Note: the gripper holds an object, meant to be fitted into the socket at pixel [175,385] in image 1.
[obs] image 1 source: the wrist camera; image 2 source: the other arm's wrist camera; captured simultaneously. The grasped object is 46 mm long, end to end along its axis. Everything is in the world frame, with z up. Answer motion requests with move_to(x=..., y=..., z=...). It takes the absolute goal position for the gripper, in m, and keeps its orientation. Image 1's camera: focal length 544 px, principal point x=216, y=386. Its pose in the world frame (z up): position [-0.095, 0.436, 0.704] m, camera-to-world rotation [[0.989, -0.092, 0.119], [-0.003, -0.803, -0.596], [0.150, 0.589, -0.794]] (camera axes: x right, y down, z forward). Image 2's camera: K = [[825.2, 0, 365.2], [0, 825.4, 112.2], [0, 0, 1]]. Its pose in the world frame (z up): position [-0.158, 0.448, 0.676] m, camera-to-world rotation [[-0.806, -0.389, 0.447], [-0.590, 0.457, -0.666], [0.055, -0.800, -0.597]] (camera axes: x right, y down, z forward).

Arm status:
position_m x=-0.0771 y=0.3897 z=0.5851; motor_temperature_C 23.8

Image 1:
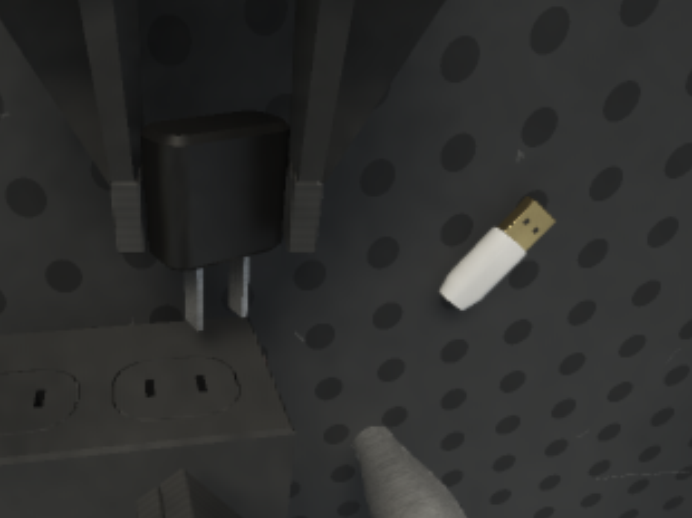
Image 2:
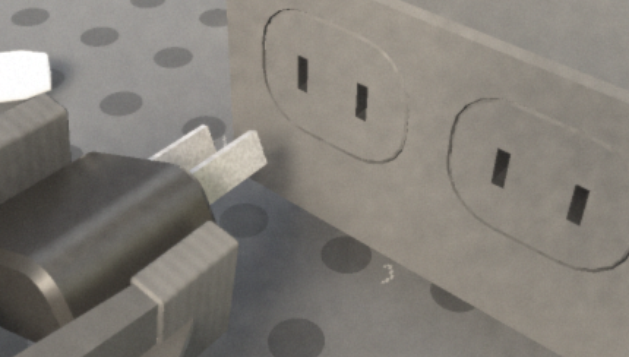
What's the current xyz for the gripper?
x=-0.0771 y=0.3897 z=0.5851
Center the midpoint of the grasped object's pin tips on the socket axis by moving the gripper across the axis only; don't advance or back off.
move_to(x=-0.0890, y=0.3897, z=0.5961)
